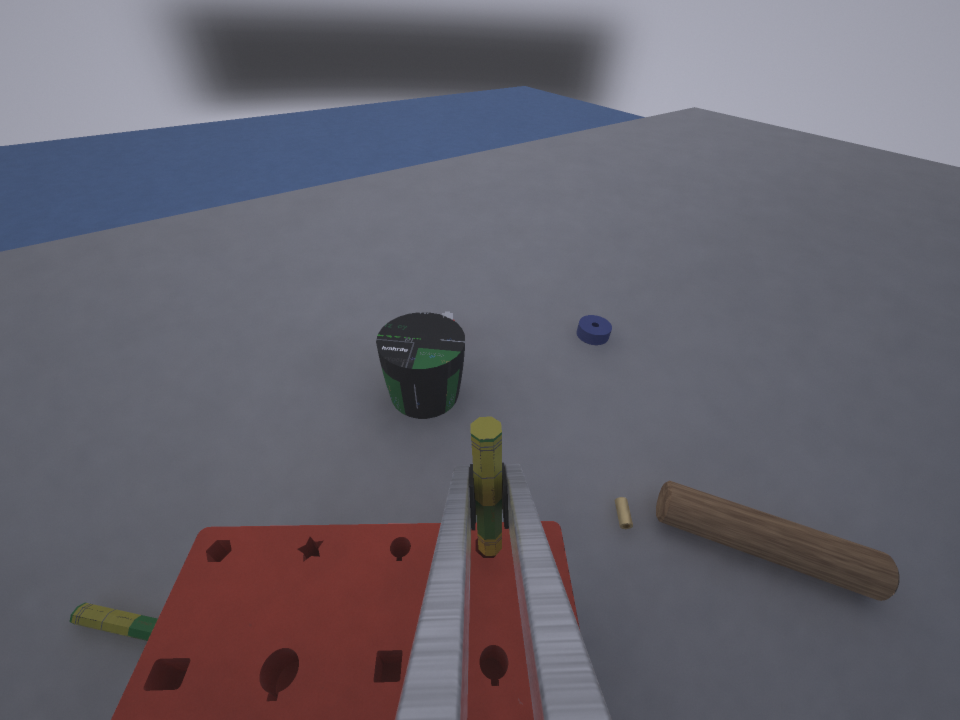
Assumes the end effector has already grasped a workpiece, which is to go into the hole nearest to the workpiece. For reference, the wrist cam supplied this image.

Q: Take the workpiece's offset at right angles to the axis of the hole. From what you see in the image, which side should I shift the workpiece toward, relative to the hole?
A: The left
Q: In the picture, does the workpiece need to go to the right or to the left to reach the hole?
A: It needs to go to the left.
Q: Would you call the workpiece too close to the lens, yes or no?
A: Yes
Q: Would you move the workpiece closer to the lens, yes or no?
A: No
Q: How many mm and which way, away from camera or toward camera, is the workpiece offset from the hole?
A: 3.3 mm toward the camera.
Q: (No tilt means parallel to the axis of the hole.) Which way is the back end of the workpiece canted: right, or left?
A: It's canted left.
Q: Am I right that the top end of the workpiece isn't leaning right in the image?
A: Yes
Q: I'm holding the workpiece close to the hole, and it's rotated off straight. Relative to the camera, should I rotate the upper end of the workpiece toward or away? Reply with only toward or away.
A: toward
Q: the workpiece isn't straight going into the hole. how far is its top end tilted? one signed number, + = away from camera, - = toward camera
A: +5°
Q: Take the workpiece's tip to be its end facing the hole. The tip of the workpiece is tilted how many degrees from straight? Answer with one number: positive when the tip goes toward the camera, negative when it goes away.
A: +5°
